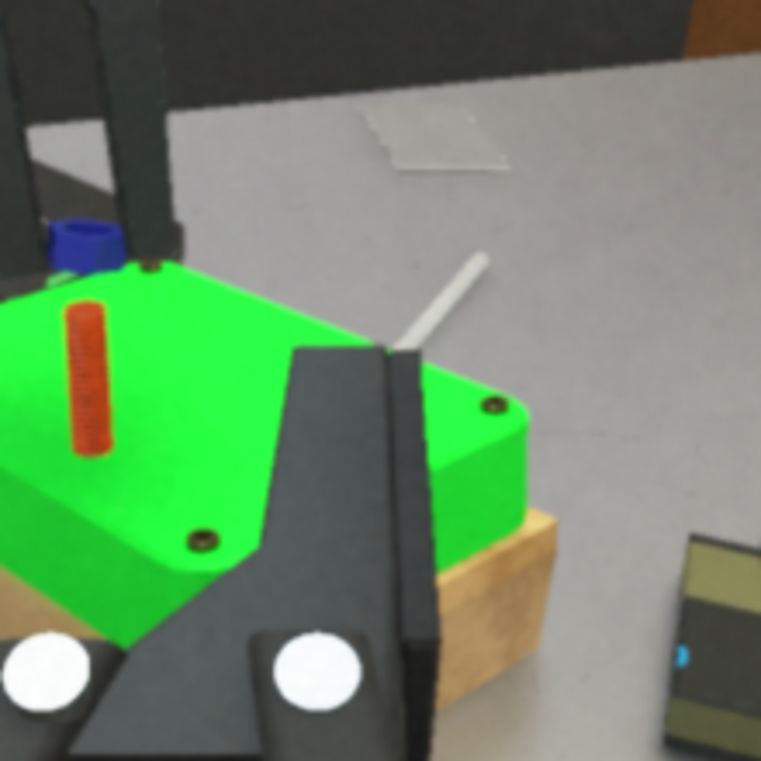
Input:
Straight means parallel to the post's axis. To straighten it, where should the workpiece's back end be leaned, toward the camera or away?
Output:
It should be leaned toward the camera.
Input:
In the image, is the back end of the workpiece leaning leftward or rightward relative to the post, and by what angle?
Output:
Rightward, 8°
